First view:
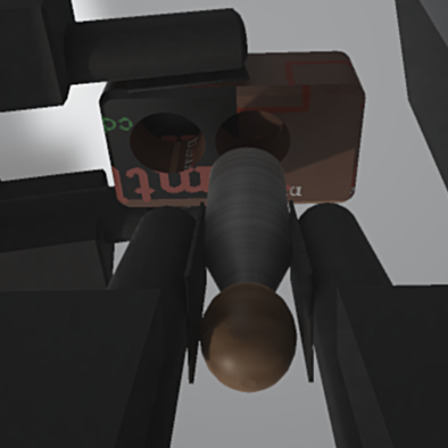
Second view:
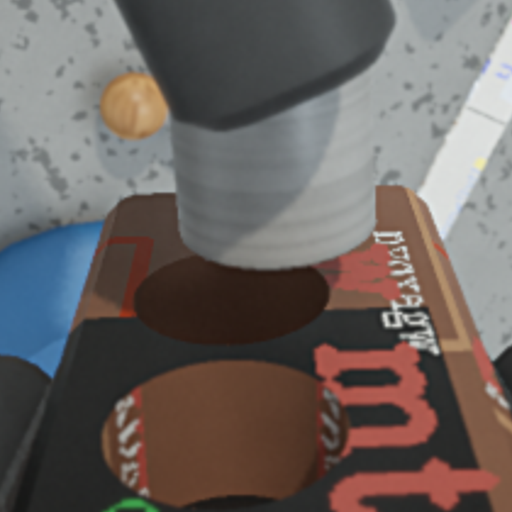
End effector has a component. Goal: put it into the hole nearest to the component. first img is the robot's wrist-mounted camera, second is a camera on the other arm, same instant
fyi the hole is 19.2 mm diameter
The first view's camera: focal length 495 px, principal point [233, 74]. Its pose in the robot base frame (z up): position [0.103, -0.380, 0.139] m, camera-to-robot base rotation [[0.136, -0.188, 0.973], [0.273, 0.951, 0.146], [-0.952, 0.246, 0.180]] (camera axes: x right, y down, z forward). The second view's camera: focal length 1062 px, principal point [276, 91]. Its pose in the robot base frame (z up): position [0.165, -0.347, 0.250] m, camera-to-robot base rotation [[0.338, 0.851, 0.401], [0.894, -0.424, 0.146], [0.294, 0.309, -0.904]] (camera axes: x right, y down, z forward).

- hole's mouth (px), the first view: [252, 142]
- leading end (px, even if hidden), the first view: [247, 177]
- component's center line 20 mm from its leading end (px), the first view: [247, 239]
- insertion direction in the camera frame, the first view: [0.01, -0.49, 0.87]
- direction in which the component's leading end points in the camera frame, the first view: [0.02, -0.46, 0.89]
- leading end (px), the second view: [278, 226]
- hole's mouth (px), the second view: [231, 293]
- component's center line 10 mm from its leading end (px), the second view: [271, 126]
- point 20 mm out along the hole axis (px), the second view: [222, 97]
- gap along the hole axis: 0.77 cm
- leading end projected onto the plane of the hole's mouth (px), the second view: [280, 300]
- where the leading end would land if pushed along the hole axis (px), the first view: [246, 157]

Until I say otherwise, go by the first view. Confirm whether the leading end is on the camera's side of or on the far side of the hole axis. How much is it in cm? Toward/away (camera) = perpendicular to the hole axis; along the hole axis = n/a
0.47 cm to the far side

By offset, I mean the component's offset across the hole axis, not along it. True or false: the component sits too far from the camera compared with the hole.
True

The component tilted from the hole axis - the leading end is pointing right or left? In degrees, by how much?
0.8 deg right

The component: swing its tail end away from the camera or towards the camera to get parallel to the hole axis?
away

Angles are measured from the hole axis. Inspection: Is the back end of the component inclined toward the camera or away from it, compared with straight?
The back end is inclined 1.9° toward the camera.
